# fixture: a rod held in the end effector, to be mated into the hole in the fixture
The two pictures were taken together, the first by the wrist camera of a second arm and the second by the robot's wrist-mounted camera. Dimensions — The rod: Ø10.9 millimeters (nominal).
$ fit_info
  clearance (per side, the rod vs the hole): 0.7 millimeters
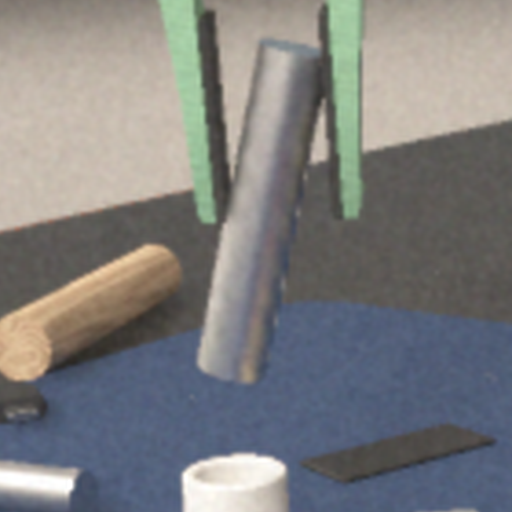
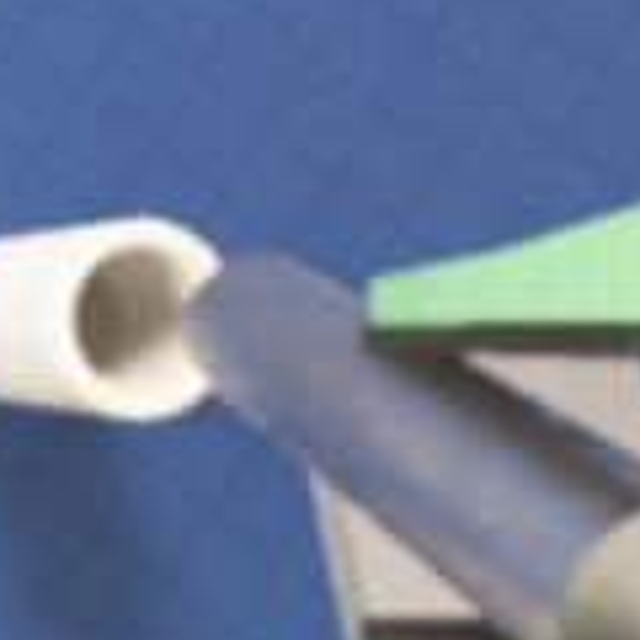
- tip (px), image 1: [232, 368]
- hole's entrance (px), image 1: [234, 471]
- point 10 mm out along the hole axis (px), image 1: [229, 409]
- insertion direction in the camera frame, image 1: [0.06, 0.98, 0.19]
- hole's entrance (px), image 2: [143, 320]
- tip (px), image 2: [253, 325]
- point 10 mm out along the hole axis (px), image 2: [194, 319]
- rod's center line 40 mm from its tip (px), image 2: [545, 527]
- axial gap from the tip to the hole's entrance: 16 mm
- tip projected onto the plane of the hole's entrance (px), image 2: [167, 325]
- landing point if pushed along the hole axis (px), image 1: [239, 466]
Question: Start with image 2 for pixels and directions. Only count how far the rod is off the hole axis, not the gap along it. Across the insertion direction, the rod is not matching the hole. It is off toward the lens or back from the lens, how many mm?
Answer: Back from the lens, 2 mm.
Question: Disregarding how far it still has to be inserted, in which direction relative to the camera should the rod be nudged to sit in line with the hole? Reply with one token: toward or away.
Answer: toward
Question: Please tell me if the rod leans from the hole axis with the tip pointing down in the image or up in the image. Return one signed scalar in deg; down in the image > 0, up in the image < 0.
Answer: -15
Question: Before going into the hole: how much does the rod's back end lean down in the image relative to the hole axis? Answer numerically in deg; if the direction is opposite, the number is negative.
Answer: 15
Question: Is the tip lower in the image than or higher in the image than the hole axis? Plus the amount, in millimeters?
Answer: 0 mm
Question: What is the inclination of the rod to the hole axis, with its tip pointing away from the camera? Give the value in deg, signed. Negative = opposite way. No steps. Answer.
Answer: 4
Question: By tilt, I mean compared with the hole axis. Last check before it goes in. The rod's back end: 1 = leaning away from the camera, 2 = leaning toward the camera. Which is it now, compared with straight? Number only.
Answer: 2
